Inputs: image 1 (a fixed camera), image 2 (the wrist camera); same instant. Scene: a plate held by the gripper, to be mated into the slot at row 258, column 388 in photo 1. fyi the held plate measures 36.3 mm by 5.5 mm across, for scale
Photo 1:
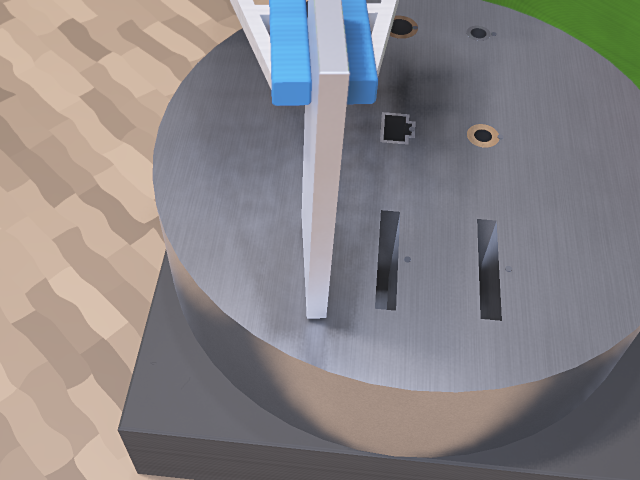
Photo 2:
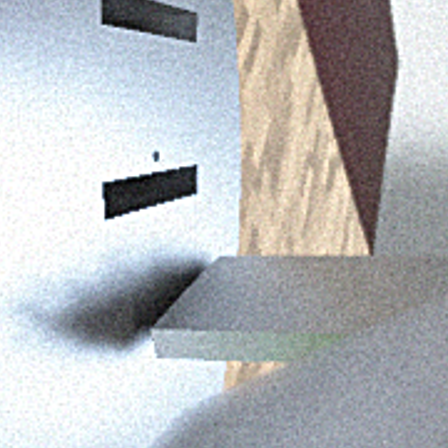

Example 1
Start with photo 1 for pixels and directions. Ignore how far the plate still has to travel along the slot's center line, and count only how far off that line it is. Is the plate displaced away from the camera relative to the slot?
No
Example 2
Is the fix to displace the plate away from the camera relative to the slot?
Yes
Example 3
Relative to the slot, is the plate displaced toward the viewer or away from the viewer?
Toward the viewer
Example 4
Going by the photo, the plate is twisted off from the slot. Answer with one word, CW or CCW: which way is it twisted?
CCW
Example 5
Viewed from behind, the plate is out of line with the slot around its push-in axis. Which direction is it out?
Counterclockwise
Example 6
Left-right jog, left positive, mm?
-22.1 mm
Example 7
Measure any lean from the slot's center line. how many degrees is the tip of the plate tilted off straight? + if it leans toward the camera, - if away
-3°
